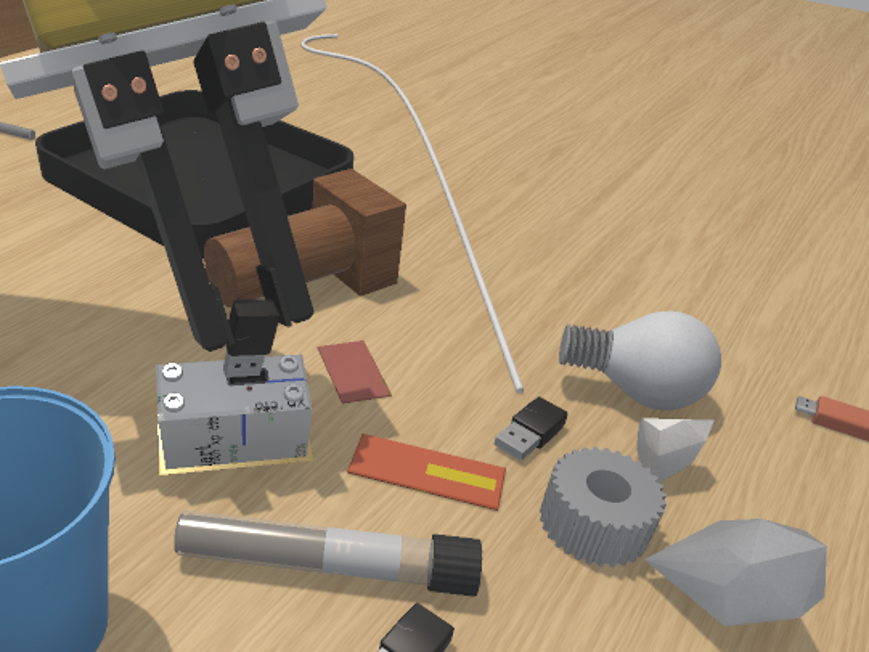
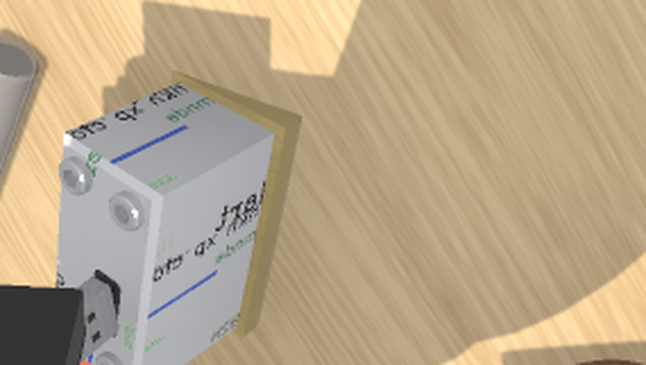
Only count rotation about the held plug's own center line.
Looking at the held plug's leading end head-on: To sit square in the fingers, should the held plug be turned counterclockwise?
No
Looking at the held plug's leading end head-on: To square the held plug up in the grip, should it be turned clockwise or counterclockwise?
Clockwise
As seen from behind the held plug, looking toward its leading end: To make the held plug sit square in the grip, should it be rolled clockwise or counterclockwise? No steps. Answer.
Counterclockwise
